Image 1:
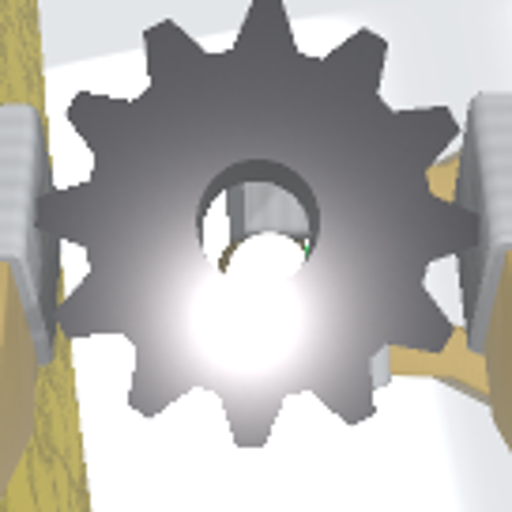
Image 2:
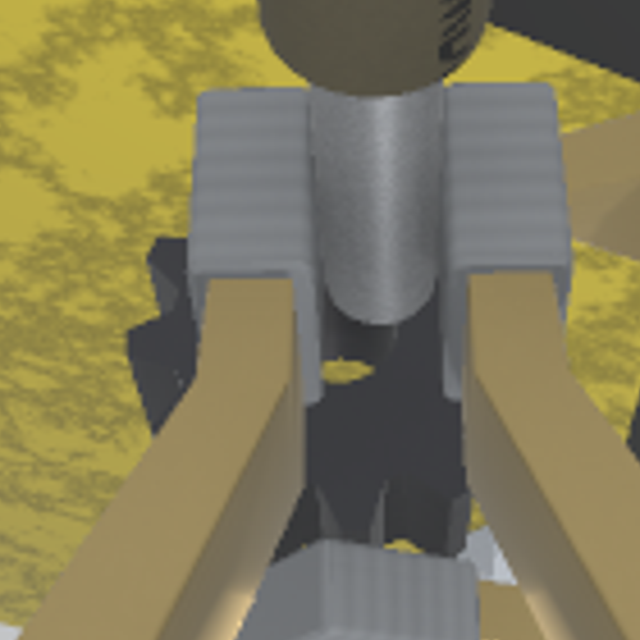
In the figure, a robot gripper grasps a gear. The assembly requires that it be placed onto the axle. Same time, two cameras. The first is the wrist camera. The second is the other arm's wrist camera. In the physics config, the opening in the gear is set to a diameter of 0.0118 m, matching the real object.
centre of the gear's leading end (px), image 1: [256, 235]
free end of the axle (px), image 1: [269, 275]
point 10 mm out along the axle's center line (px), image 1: [269, 274]
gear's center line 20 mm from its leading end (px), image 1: [258, 222]
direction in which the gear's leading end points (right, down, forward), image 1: [-0.05, 0.09, 0.99]
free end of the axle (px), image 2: [380, 274]
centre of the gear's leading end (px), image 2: [338, 327]
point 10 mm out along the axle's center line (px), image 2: [381, 320]
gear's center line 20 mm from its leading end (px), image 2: [341, 404]
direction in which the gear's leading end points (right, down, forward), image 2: [0.01, -0.48, -0.88]
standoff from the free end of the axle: 14 mm
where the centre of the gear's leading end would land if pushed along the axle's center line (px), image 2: [333, 261]
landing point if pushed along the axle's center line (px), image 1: [256, 240]
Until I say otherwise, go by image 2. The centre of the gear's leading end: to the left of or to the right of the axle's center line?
left
